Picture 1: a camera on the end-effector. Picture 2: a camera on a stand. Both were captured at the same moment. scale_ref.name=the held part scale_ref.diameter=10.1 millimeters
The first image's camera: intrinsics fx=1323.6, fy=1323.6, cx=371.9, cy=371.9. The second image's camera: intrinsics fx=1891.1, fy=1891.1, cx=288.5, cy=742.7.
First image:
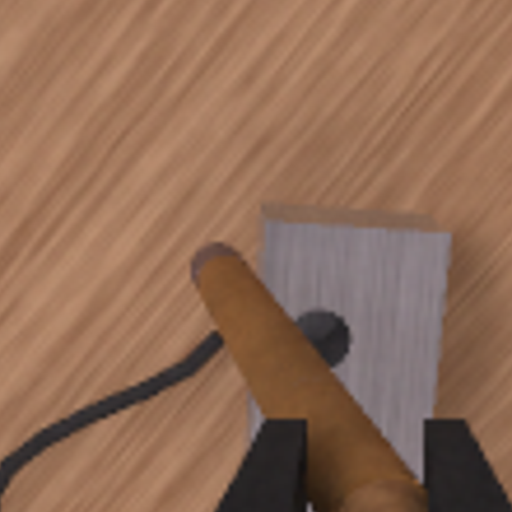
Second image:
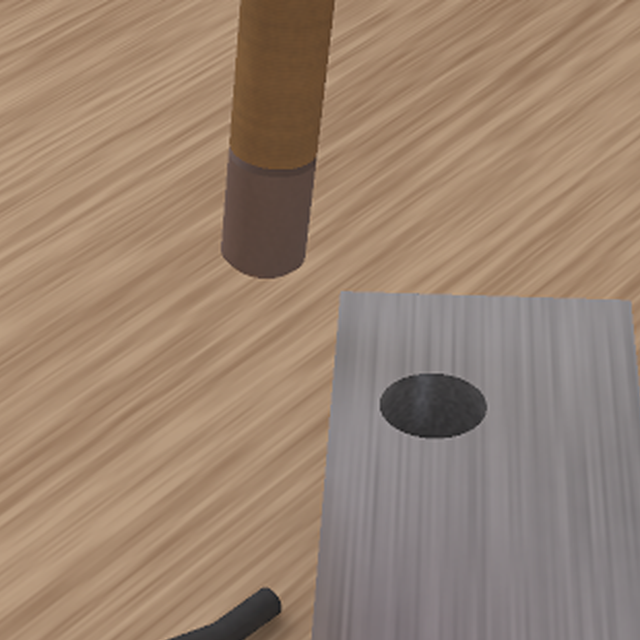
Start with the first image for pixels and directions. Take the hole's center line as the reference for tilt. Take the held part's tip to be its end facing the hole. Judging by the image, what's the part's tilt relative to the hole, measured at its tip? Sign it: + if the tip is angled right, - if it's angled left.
-6°

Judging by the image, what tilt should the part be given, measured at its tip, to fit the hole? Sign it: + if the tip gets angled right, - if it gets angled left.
6°

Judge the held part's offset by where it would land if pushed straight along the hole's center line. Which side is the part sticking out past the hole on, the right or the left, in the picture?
left

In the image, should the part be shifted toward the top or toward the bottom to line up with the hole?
Toward the bottom

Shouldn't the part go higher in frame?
No

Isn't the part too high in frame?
Yes
